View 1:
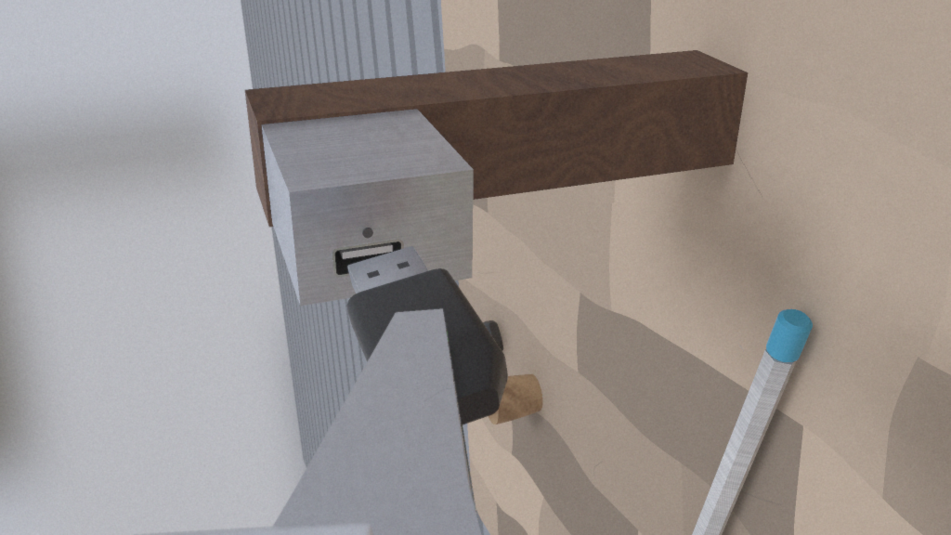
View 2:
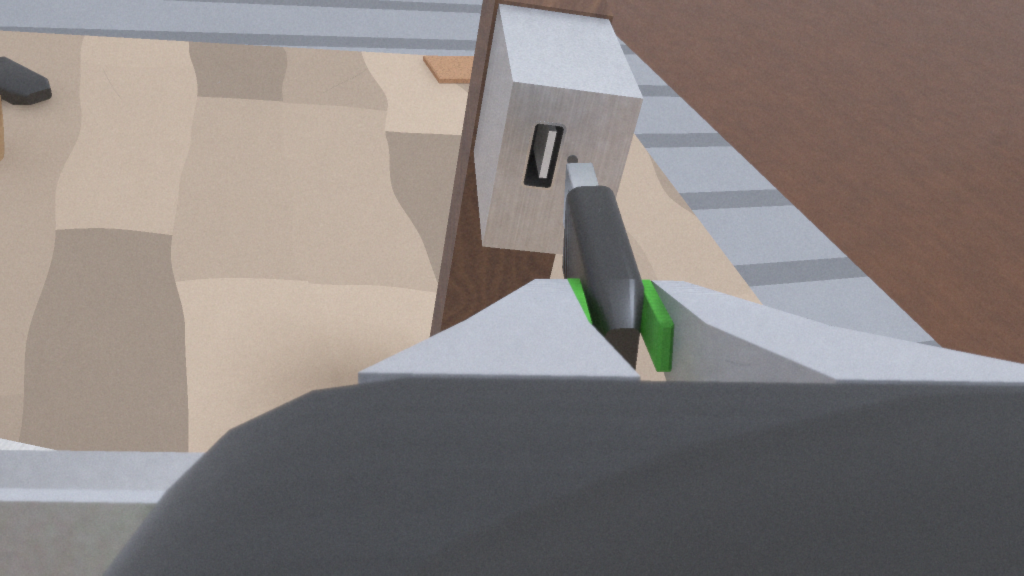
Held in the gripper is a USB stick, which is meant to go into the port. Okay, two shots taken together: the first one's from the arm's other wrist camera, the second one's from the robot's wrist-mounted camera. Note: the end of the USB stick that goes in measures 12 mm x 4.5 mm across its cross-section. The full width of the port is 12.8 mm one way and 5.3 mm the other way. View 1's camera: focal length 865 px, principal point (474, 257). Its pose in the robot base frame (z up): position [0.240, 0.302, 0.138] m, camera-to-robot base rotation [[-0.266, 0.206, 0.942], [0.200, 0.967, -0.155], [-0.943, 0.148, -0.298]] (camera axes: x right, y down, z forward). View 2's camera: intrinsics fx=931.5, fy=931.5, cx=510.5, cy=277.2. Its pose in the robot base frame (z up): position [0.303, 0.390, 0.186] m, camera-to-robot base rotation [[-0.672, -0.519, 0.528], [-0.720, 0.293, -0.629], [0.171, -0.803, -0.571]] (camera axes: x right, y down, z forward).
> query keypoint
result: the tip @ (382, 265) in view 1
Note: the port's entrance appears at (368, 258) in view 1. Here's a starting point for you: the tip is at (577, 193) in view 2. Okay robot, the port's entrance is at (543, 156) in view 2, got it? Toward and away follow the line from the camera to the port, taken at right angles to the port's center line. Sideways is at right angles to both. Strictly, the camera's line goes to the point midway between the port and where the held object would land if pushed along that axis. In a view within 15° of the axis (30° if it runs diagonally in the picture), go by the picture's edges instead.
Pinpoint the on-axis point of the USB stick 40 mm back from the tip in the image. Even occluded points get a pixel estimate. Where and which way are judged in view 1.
(454, 397)

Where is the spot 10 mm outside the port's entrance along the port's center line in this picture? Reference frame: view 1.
(381, 282)

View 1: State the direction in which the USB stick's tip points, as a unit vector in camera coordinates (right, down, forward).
[-0.33, -0.44, 0.83]

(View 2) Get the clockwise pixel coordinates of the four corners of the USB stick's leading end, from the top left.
(565, 162), (592, 161), (588, 222), (562, 222)

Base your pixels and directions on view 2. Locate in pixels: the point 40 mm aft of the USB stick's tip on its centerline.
(616, 343)

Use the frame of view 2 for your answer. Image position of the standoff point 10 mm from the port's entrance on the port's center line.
(549, 184)

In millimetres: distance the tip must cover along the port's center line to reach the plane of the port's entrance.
12.2 mm

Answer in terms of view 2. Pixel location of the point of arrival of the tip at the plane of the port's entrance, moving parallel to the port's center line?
(568, 158)

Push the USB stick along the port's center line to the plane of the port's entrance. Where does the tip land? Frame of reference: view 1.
(366, 236)

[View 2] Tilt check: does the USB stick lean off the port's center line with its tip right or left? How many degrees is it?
0°

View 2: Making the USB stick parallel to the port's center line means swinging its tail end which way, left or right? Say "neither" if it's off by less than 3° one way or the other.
neither

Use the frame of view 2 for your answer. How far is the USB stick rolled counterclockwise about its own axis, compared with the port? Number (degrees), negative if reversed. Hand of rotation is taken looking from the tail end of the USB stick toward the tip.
9

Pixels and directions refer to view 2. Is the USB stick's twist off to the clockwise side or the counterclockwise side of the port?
counterclockwise

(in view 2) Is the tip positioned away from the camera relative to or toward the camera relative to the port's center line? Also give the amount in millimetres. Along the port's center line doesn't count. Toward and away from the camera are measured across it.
Away, 1.7 mm

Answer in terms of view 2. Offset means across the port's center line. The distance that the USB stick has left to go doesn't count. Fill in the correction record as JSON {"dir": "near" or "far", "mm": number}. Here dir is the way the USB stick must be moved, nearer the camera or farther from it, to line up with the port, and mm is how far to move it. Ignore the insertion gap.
{"dir": "near", "mm": 1.7}

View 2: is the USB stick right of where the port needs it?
yes
